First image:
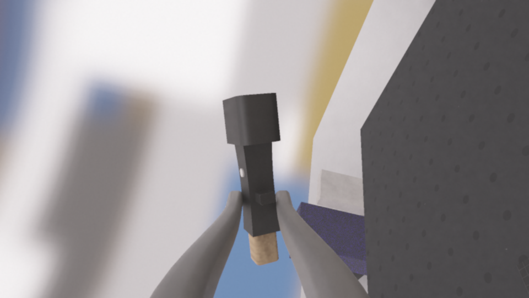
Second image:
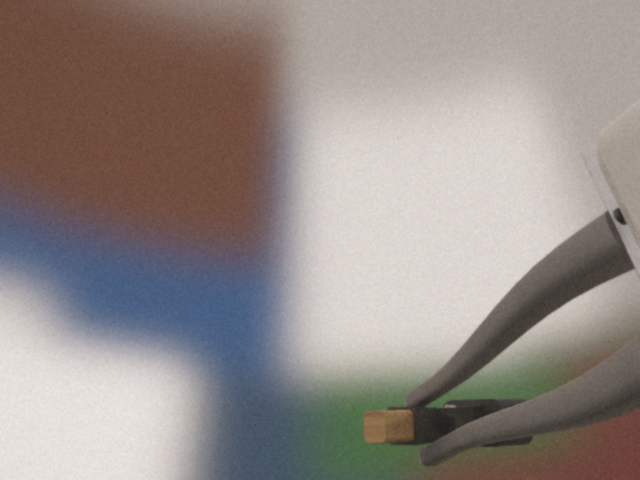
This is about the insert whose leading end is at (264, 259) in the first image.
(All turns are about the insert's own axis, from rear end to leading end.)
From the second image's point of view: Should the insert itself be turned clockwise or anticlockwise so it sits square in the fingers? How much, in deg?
anticlockwise, 20.3 degrees

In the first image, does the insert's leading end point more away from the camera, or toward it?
away

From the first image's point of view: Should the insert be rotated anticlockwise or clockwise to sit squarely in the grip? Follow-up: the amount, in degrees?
clockwise, 20.3 degrees
